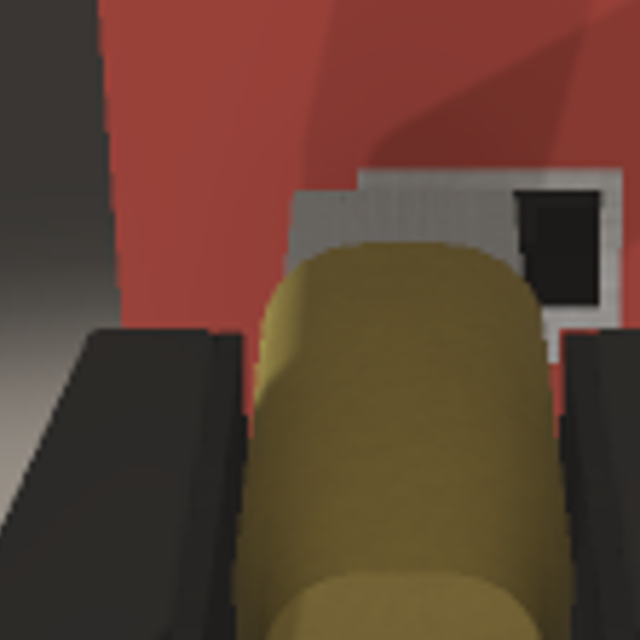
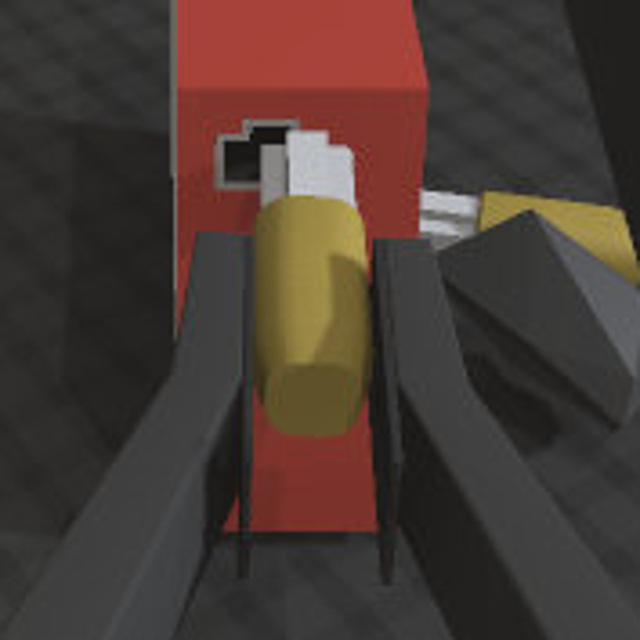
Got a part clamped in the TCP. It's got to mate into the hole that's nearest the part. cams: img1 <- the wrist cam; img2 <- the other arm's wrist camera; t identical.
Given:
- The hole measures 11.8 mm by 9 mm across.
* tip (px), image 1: (403, 245)
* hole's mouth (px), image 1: (489, 249)
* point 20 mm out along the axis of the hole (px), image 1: (486, 409)
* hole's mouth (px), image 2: (269, 161)
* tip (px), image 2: (305, 166)
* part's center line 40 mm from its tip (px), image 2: (312, 377)
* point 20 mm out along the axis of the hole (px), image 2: (276, 261)
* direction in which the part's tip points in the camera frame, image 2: [0.02, -0.44, 0.90]
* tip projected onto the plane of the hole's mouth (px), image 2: (305, 164)
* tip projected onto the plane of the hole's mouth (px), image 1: (403, 242)
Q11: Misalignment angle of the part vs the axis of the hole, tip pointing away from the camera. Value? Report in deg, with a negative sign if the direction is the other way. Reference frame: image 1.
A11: -1
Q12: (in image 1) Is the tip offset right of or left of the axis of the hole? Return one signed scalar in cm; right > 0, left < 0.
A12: -0.46
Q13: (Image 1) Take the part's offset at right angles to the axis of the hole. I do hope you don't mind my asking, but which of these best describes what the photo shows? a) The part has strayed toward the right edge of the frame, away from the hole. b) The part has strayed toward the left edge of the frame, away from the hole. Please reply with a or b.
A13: b
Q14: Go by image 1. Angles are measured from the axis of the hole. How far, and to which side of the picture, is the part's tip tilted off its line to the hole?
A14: 2° to the left
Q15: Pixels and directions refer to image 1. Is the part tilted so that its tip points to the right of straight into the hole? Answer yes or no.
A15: no
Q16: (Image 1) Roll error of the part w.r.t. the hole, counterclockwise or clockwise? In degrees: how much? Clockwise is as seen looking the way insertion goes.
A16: clockwise, 1 deg
